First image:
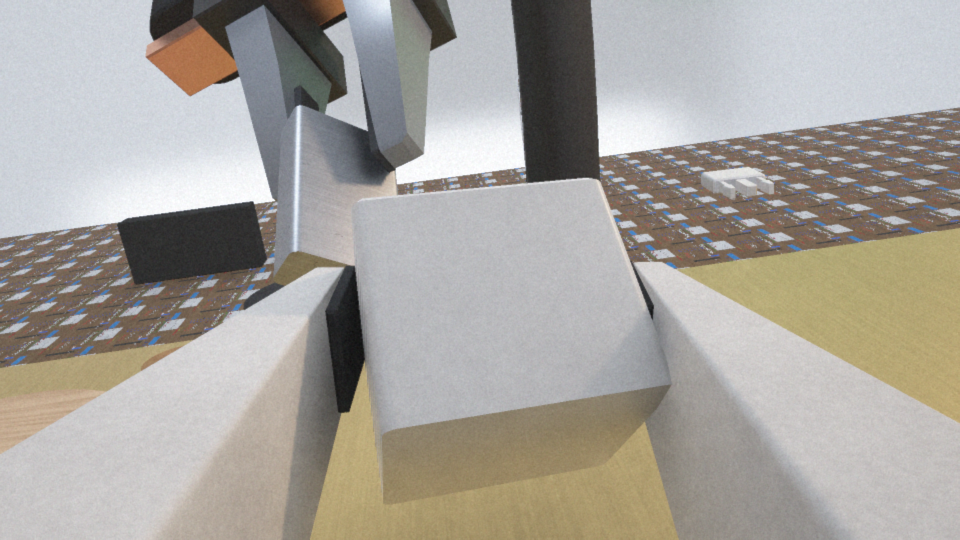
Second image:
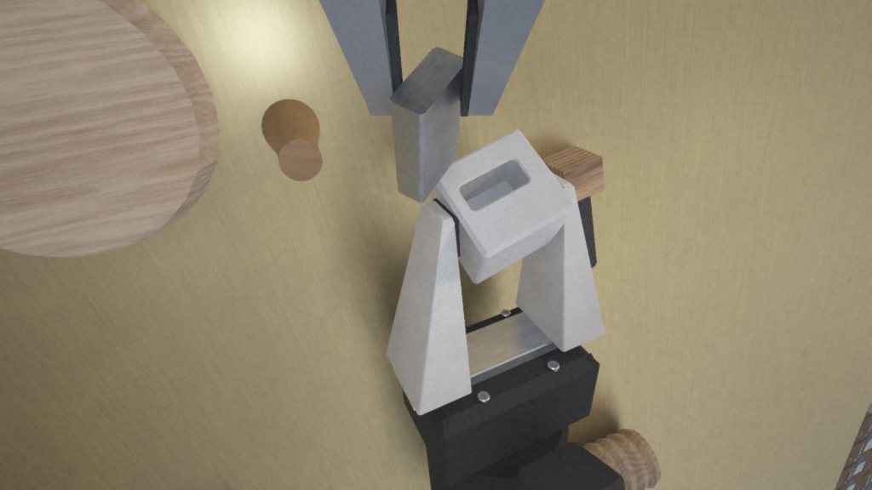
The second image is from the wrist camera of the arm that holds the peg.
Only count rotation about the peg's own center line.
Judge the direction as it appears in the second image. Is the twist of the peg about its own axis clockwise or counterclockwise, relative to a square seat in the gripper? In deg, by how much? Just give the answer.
Clockwise, 31°
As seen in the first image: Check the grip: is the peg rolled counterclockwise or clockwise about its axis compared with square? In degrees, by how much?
Counterclockwise, 31°
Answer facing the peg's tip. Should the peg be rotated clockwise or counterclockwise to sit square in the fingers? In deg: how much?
Clockwise, 31°
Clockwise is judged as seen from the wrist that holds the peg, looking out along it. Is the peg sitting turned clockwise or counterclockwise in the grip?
Clockwise
